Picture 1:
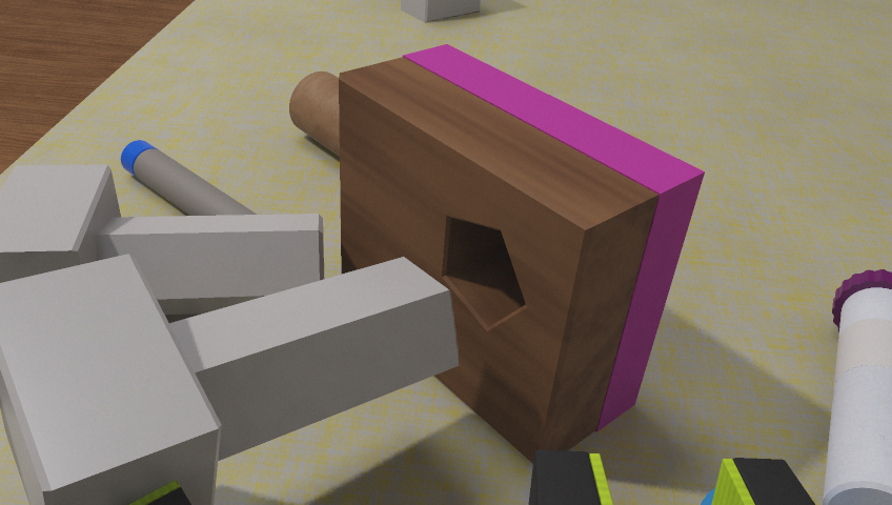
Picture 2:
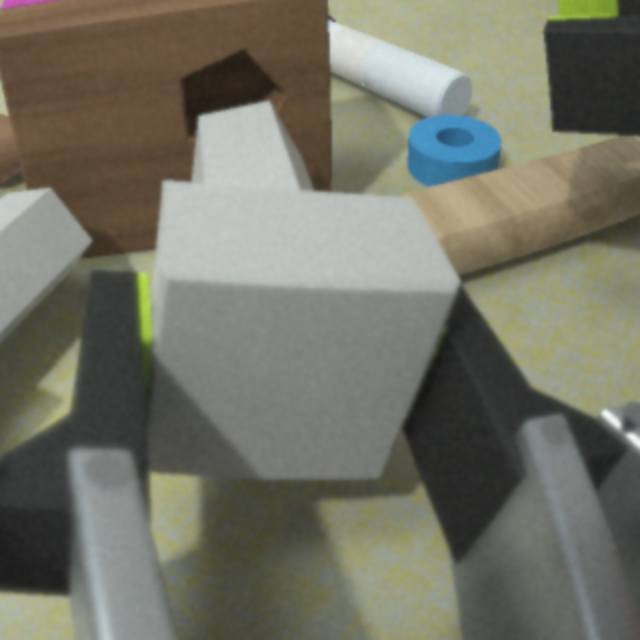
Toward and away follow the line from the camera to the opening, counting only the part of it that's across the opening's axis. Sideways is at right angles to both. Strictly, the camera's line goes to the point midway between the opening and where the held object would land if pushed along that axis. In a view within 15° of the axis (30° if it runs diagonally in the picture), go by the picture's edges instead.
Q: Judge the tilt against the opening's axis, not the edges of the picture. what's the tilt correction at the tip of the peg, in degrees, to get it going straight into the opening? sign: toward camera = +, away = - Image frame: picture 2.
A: +5.6°
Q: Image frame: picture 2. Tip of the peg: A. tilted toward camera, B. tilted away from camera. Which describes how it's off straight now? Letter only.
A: B
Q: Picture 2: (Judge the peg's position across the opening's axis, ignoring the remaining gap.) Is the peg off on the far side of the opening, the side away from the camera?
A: Yes
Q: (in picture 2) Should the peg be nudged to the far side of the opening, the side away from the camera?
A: No
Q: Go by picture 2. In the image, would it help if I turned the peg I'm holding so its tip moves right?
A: No
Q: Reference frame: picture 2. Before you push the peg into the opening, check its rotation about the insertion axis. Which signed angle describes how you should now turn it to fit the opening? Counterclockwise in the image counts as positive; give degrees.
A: +11.5°
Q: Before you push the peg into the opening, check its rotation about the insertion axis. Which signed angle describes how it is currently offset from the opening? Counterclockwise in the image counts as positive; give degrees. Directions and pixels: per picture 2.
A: -11.5°
